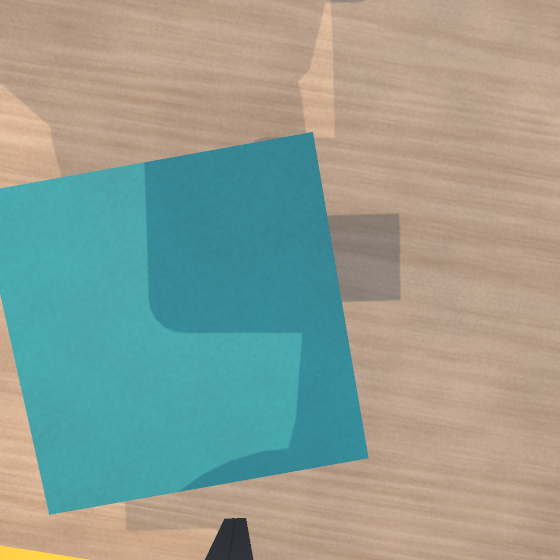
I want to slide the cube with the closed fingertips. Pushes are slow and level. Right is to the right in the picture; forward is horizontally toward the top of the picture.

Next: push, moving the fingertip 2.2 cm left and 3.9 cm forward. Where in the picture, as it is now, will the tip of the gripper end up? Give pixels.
[126, 353]

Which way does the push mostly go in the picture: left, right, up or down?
up

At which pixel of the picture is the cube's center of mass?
[201, 307]

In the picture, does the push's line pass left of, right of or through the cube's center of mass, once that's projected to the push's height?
Left of it

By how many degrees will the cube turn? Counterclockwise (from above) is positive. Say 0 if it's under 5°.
-28

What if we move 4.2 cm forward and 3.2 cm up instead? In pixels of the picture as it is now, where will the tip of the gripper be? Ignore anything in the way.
[216, 383]

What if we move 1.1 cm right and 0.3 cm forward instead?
[289, 522]

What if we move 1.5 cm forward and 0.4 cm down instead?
[237, 459]
